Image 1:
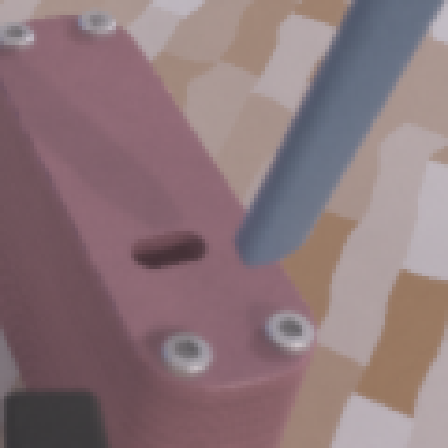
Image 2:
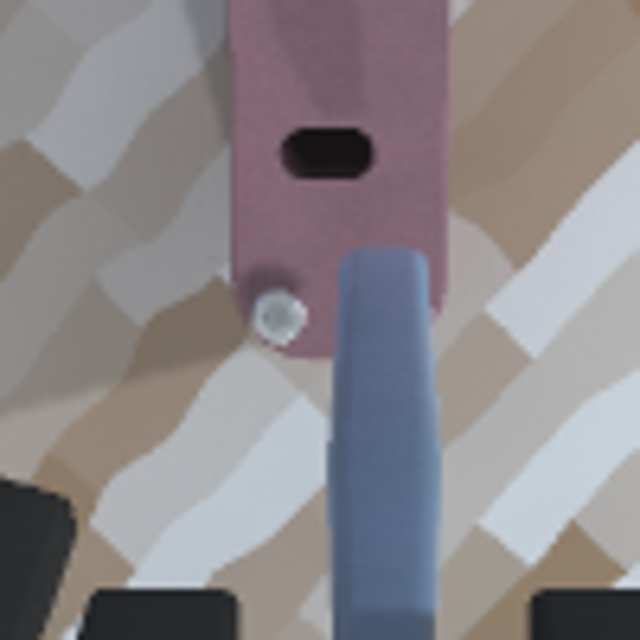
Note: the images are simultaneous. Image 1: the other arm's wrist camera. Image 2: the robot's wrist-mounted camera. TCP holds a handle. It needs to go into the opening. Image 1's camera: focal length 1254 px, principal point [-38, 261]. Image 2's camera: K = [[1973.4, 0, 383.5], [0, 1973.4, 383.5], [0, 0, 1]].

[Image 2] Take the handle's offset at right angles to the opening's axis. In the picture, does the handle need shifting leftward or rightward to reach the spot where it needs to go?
It needs shifting leftward.
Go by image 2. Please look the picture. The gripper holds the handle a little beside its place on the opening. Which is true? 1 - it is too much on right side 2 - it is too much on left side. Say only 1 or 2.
1
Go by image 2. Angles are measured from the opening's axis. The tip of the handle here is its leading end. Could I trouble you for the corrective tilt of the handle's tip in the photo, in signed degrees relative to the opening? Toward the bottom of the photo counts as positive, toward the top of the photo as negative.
+12°
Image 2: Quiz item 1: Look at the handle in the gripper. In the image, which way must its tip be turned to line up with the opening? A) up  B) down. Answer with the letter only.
B
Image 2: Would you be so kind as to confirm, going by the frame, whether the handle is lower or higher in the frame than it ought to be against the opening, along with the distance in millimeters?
Lower, 11.3 mm
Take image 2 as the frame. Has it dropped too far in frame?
Yes
